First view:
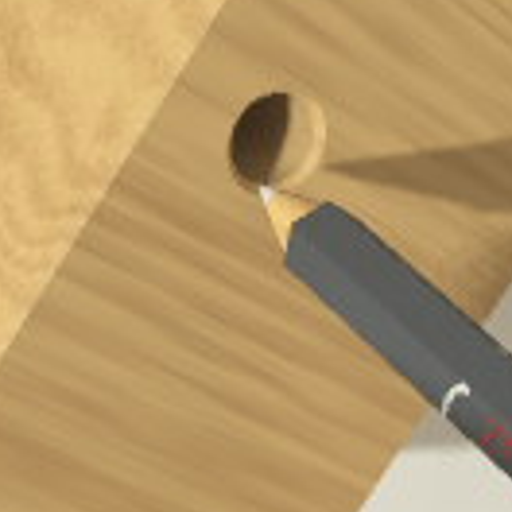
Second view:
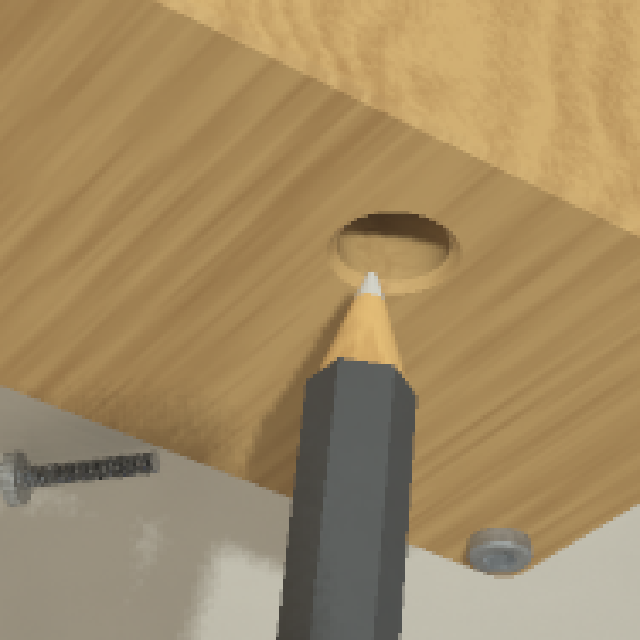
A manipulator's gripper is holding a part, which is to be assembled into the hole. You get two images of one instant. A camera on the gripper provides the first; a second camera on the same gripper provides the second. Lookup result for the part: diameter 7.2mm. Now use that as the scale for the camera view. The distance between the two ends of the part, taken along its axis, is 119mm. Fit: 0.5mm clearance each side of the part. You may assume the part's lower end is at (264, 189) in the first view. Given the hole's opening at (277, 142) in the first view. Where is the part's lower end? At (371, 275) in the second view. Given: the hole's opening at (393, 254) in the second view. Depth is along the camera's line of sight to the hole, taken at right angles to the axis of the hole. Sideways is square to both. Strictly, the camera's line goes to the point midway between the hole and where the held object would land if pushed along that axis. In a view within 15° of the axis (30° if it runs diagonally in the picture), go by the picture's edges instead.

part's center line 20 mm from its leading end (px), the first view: (395, 309)
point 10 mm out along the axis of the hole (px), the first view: (340, 188)
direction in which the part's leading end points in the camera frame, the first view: [-0.56, -0.58, 0.59]
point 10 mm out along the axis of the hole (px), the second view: (395, 374)
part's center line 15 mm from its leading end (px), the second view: (353, 471)
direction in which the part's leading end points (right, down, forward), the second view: [0.13, -0.71, 0.69]
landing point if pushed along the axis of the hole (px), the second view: (371, 219)
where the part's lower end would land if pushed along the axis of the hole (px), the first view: (235, 167)

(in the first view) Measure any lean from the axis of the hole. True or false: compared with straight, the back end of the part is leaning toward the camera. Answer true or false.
false

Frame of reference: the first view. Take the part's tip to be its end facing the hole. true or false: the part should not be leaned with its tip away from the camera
false

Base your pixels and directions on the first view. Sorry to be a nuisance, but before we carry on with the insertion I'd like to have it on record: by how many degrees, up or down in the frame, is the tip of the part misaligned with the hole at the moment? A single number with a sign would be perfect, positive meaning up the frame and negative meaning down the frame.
+3.4°

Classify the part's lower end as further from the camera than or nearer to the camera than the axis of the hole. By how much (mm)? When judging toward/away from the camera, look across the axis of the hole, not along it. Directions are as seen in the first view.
2.0 mm nearer

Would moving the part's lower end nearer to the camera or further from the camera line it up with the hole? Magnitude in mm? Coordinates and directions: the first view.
2.0 mm further
